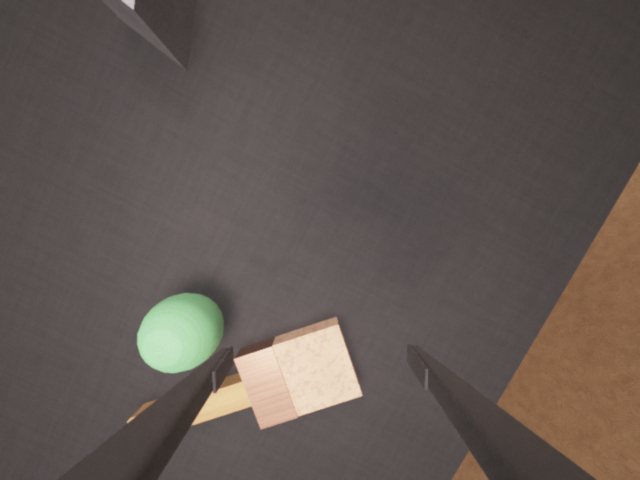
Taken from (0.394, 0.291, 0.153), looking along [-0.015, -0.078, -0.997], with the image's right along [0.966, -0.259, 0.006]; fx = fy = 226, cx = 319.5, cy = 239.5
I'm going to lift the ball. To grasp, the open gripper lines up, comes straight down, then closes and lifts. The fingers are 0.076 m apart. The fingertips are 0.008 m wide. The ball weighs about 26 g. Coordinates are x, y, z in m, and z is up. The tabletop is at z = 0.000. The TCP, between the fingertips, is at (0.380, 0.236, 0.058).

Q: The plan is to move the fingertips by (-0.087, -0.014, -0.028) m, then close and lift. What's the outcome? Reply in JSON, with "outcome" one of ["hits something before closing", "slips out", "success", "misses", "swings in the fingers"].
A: {"outcome": "misses"}

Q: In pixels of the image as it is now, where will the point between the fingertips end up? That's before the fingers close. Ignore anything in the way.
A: (179, 385)

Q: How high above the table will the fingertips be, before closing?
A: 0.029 m
